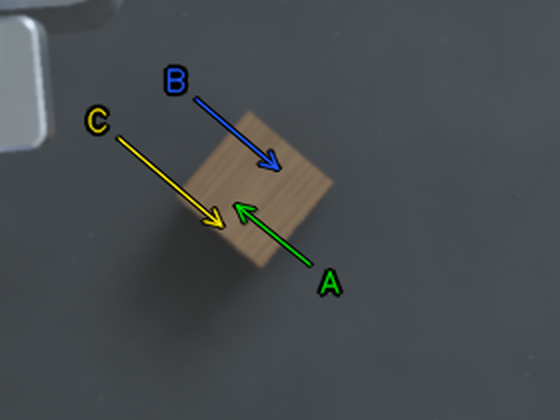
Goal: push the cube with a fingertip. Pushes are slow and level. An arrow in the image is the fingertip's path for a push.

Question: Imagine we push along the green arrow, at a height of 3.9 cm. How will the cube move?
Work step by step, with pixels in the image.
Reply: The push goes from (310, 264) to (236, 205).
In the image, it goes mostly left.
The center of mass is at (254, 192).
The push's line passes below the center of mass.
Pushing left, below the center of mass, turns it clockwise.
Answer: It slides, and turns clockwise by about 40° (seen from above).
